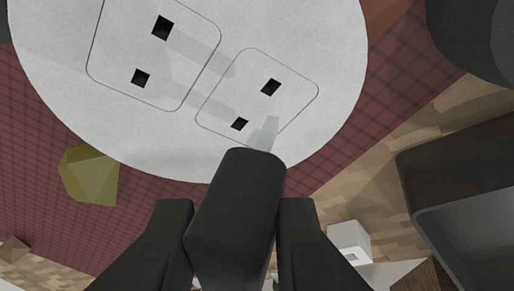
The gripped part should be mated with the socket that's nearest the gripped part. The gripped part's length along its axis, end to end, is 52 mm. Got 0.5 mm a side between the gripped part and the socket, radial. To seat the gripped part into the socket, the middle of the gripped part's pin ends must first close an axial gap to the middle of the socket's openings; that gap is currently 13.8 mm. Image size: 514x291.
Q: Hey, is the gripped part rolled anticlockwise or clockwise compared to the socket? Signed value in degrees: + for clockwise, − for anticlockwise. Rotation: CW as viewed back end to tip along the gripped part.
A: -33.9

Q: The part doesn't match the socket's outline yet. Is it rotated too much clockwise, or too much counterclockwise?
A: It's rotated too much counterclockwise.
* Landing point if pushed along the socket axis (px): [270, 118]
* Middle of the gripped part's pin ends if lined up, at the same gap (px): [254, 132]

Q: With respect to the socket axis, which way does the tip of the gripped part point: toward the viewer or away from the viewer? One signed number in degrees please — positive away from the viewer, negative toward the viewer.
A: +2.4
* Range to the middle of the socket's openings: 11.6 cm

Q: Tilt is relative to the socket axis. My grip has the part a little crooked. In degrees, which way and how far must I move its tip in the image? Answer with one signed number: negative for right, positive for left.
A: 17.2°

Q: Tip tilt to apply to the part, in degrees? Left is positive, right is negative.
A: +17.2°
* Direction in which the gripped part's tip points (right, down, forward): [0.29, -0.70, 0.66]

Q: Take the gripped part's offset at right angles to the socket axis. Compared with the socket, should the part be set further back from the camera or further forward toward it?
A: Further forward

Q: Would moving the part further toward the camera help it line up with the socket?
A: Yes
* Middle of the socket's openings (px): [254, 106]
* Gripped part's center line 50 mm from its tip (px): [223, 277]
